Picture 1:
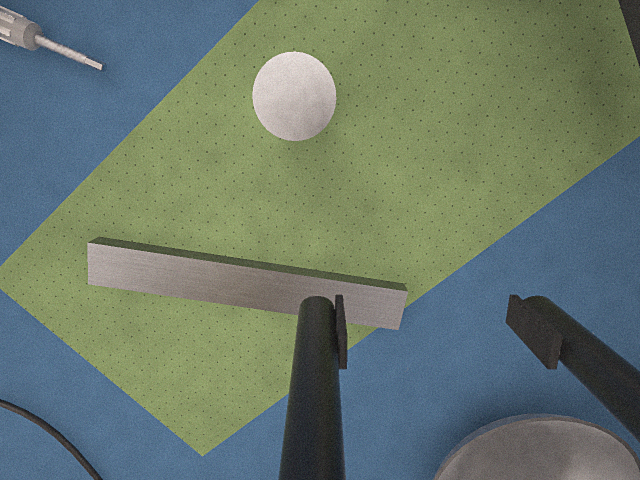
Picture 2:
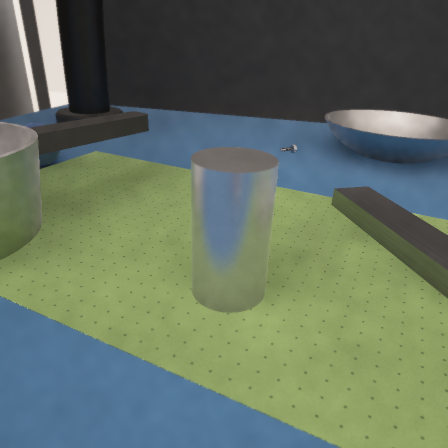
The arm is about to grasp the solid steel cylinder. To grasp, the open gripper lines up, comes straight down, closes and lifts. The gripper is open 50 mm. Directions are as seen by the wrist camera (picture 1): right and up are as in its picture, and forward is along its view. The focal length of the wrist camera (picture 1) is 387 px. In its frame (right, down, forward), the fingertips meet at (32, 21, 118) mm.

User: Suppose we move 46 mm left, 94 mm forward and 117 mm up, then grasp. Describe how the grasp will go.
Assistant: It slips out as the fingers close.
